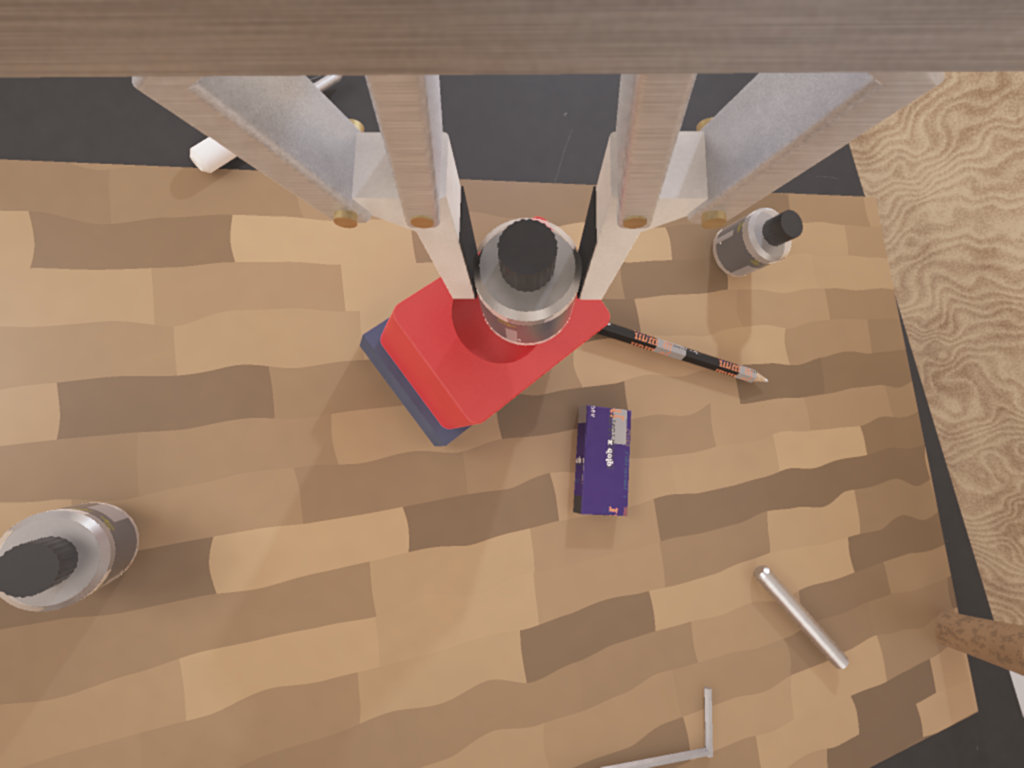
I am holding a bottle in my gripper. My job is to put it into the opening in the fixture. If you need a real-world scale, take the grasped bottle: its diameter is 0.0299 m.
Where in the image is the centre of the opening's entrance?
(499, 315)
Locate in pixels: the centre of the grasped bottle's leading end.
(526, 302)
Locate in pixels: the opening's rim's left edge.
(451, 311)
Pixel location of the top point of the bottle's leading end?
(526, 265)
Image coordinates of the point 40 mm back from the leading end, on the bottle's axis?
(527, 250)
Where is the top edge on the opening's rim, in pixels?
(499, 268)
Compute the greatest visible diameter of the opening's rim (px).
98 px
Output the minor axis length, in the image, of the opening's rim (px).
89 px
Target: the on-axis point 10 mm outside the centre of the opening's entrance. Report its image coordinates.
(508, 308)
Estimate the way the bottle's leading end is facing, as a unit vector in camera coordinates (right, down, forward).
[0.03, 0.17, 0.99]
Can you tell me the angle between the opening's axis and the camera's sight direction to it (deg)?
23°
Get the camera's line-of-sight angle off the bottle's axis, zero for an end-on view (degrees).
19°
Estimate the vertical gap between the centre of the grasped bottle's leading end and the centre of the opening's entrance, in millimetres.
12.0 mm
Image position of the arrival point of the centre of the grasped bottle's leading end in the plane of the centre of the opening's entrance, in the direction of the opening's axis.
(514, 311)
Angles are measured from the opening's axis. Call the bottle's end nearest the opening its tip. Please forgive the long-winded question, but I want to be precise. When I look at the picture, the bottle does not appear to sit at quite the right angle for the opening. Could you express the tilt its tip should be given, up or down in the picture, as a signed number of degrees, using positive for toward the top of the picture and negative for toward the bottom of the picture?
+2°
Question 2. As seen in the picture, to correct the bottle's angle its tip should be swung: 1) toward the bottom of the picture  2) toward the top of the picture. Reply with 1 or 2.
2
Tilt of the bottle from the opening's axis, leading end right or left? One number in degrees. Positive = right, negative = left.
21
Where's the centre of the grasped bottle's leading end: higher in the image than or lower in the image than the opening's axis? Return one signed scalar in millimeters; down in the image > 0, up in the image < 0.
-1.9
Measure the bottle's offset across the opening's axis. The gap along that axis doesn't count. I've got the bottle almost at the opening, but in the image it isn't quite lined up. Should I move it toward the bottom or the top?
bottom
